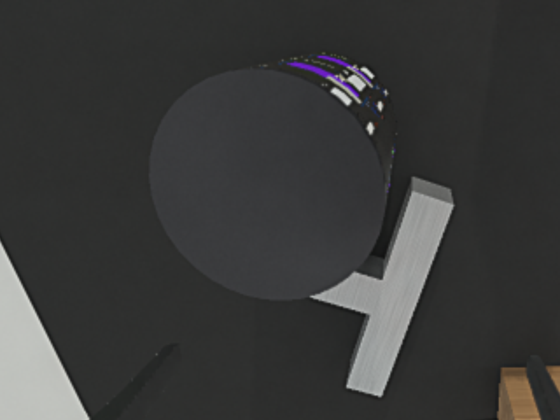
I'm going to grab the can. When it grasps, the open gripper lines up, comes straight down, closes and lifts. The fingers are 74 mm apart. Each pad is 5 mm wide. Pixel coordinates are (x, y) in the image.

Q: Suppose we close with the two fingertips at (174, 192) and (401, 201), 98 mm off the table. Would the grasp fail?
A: No
